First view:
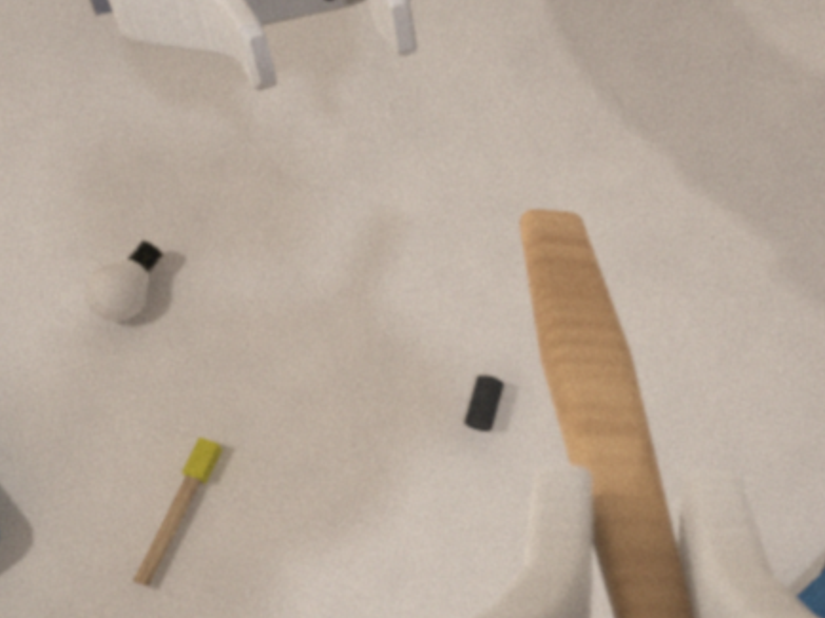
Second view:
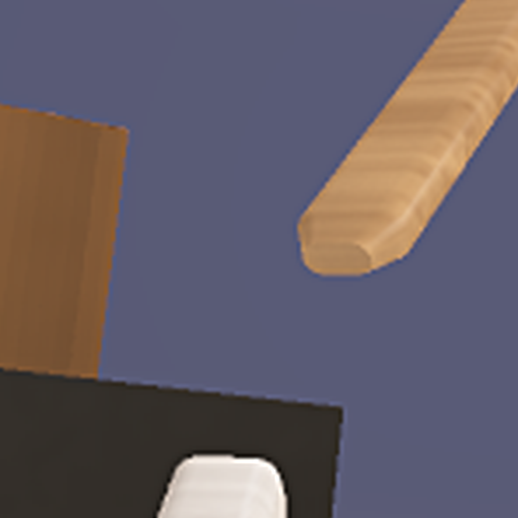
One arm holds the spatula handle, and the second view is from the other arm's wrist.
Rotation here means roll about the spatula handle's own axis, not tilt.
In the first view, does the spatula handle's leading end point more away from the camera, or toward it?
away

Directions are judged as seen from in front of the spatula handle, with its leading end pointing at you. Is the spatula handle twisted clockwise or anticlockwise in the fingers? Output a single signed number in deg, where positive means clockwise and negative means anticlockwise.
-5
